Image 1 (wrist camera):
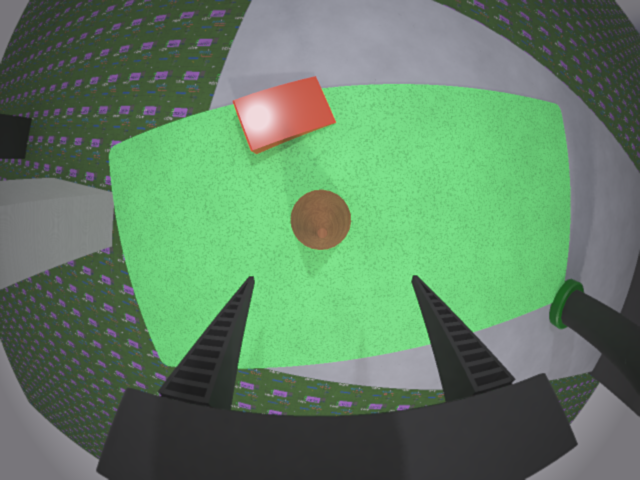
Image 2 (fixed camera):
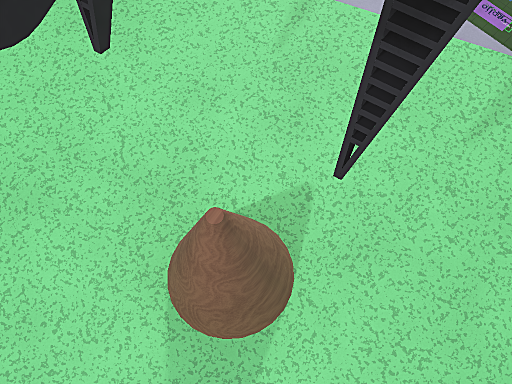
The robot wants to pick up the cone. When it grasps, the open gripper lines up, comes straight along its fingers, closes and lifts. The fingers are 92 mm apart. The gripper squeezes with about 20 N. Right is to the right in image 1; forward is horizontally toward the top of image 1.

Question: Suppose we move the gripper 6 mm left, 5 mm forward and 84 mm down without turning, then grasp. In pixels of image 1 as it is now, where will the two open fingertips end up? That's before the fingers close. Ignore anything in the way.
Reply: (269, 242) and (372, 242)

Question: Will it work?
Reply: No.

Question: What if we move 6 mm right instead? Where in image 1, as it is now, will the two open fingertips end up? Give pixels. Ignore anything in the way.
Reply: (264, 279) and (421, 277)

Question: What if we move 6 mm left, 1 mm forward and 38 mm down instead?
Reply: (259, 259) and (386, 259)

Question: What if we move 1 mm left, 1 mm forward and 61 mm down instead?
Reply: (270, 252) and (384, 252)

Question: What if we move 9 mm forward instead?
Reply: (253, 265) and (413, 264)
